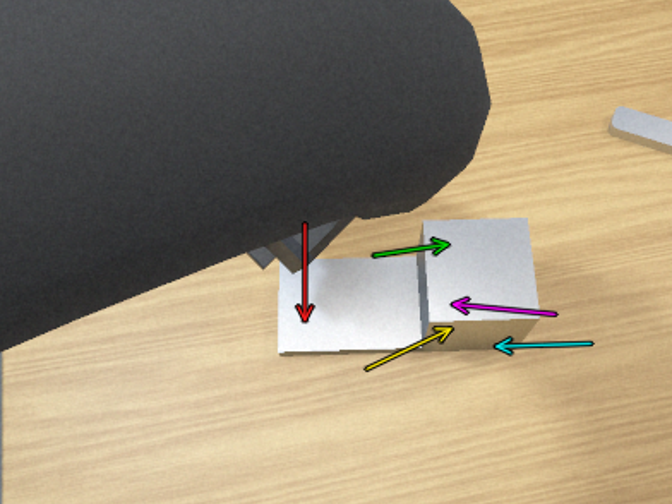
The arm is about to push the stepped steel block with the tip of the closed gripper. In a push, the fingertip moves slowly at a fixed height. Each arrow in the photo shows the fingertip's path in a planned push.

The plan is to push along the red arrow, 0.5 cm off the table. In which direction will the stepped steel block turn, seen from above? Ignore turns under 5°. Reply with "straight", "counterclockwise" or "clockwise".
counterclockwise

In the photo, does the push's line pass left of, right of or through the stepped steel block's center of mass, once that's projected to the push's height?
Left of it

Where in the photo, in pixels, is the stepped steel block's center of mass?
(446, 291)

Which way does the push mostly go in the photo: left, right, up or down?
down

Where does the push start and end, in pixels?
From (304, 223) to (304, 319)
